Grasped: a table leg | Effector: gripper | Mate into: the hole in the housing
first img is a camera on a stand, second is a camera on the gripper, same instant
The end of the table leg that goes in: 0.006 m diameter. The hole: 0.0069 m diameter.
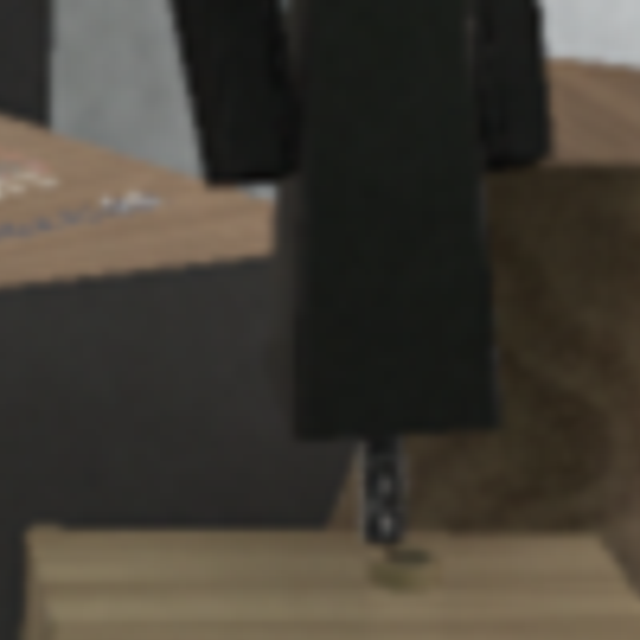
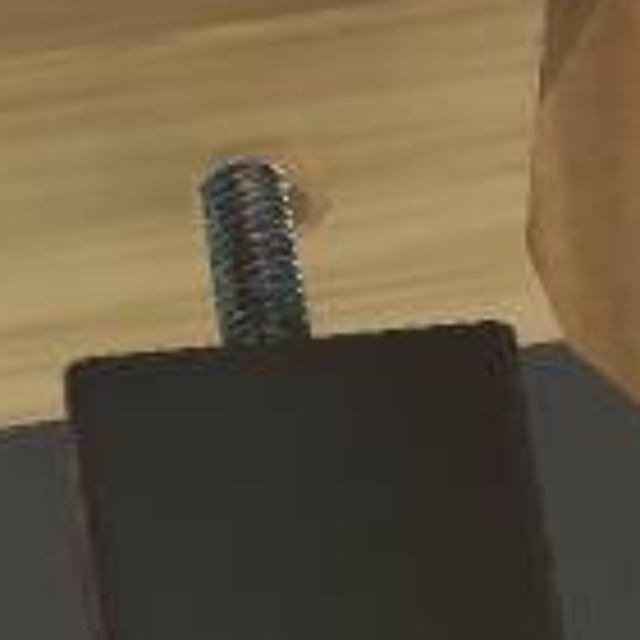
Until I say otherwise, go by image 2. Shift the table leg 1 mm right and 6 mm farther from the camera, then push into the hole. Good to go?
Not yet. Swing the table leg's rear end 4° right, pivoting on its tip. Then make that move, and slide it straight in.
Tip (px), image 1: (383, 538)
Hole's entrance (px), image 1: (405, 556)
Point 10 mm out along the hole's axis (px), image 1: (409, 482)
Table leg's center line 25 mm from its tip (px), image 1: (381, 356)
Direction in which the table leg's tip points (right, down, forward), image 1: [0.05, 0.97, 0.25]
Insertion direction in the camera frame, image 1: [-0.01, 0.97, 0.23]
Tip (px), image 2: (240, 177)
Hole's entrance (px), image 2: (263, 213)
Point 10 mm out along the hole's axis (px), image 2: (295, 341)
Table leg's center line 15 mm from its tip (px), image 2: (273, 382)
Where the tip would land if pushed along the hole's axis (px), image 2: (239, 173)
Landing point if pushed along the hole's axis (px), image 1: (383, 540)
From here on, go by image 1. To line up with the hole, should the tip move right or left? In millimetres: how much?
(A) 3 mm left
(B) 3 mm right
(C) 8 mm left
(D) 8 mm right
B
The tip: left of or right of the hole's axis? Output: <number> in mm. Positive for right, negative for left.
-3
